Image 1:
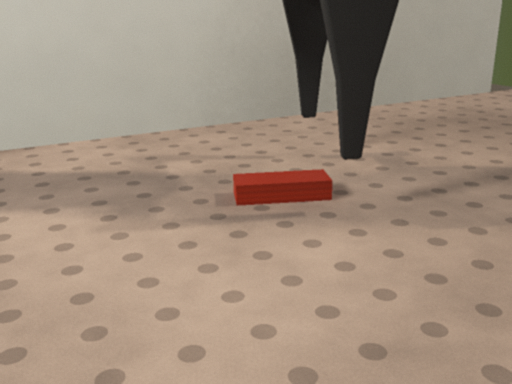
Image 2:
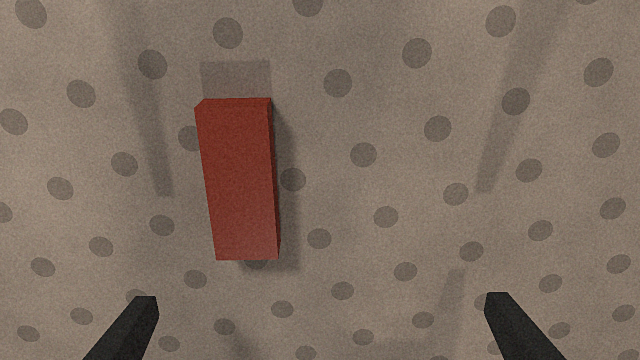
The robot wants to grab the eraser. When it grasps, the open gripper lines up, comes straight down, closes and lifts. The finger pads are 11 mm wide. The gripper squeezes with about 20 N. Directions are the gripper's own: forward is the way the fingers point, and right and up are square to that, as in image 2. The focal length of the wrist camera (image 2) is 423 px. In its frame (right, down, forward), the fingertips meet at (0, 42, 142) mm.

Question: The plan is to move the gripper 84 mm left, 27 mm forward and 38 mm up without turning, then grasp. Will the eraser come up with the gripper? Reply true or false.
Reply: false

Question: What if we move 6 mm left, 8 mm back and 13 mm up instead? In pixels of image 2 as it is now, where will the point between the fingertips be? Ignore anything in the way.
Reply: (302, 287)
